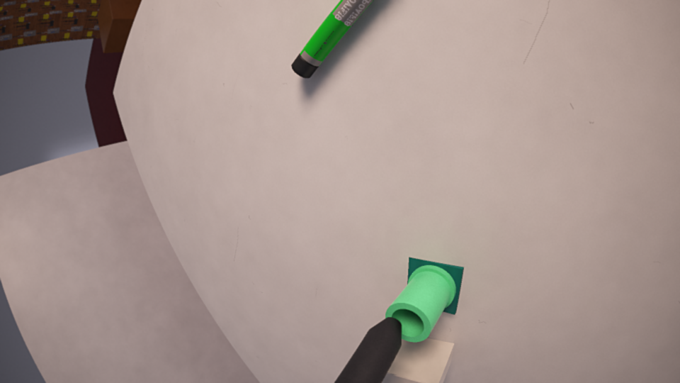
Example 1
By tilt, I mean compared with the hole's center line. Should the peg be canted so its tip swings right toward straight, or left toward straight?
Right

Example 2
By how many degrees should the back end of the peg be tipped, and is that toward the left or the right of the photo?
8°, toward the left.

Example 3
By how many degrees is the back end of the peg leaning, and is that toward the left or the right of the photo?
8°, toward the right.

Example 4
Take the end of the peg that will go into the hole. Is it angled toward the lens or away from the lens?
Toward the lens

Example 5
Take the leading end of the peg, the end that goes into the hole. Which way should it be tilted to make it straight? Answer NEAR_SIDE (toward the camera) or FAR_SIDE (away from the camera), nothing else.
FAR_SIDE

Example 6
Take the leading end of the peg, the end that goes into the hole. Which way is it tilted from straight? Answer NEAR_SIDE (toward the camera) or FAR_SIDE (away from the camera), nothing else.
NEAR_SIDE

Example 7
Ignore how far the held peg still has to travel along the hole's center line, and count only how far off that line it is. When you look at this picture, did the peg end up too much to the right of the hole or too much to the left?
left

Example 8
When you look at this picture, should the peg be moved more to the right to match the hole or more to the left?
right
